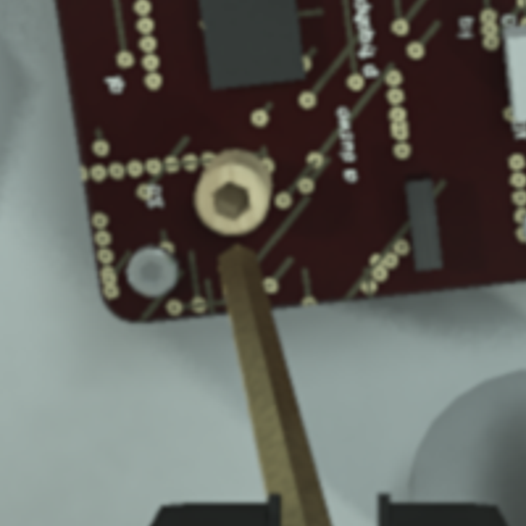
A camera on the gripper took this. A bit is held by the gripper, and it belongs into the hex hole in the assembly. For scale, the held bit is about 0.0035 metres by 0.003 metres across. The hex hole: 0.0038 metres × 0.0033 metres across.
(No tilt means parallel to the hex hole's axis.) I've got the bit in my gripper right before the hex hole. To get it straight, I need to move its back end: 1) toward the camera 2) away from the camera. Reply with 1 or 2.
2
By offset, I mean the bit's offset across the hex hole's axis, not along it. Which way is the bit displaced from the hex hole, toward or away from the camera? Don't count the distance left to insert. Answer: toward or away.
away
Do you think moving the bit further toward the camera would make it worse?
No
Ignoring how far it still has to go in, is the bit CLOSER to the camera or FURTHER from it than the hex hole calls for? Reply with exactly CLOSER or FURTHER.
FURTHER
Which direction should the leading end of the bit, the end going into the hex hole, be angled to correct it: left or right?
right
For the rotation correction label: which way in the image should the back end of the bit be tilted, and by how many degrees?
Left, 9°
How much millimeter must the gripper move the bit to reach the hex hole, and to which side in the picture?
2.0 mm to the left
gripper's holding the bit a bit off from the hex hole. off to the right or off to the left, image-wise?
to the right
